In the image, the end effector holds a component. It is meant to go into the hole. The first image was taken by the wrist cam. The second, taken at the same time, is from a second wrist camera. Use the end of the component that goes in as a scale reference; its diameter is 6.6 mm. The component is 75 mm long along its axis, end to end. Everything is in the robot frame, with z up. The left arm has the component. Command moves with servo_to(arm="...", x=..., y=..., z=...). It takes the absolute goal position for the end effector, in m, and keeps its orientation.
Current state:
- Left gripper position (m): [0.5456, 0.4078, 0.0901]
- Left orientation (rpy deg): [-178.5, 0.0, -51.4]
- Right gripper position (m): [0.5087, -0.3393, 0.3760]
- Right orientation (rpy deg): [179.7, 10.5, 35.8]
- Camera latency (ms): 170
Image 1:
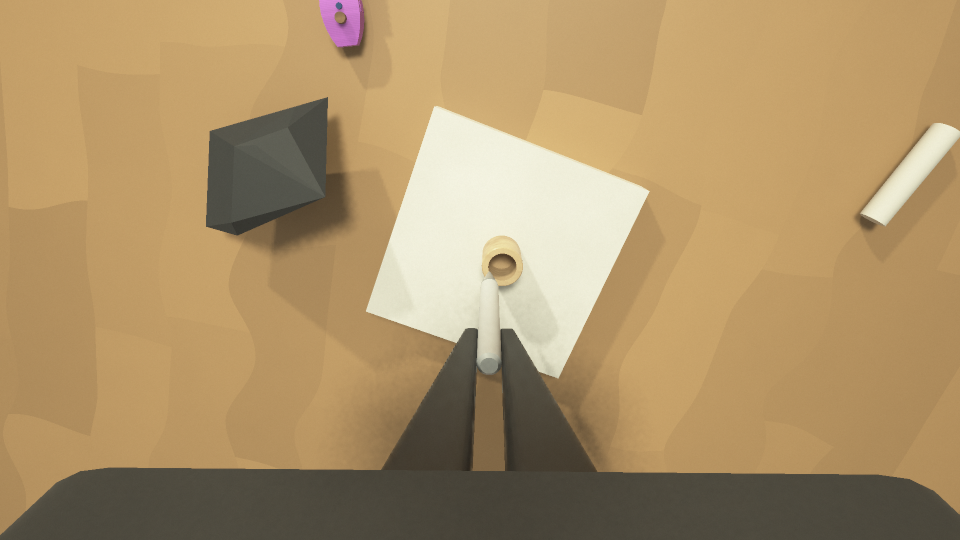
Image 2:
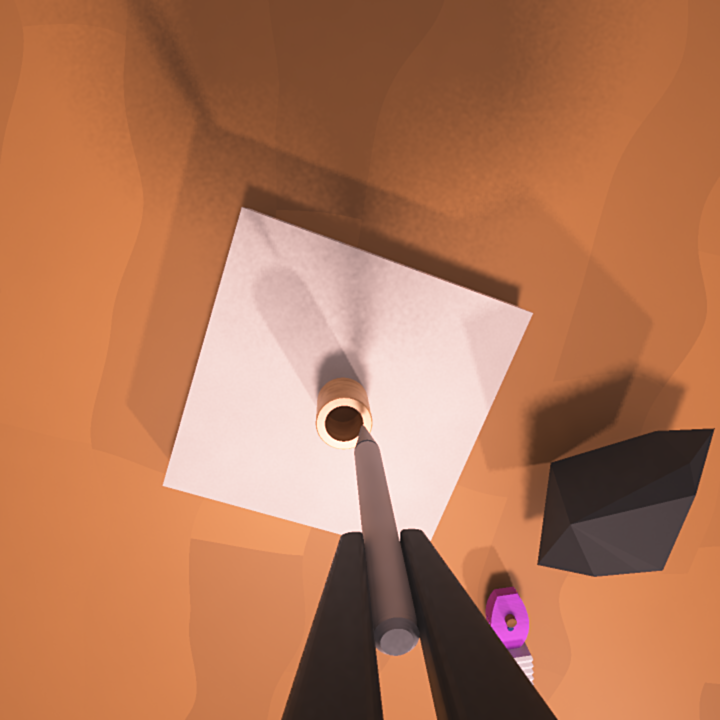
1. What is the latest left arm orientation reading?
[-178.5, 0.0, -51.4]
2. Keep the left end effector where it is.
servo_to(arm="left", x=0.5456, y=0.4078, z=0.0901)
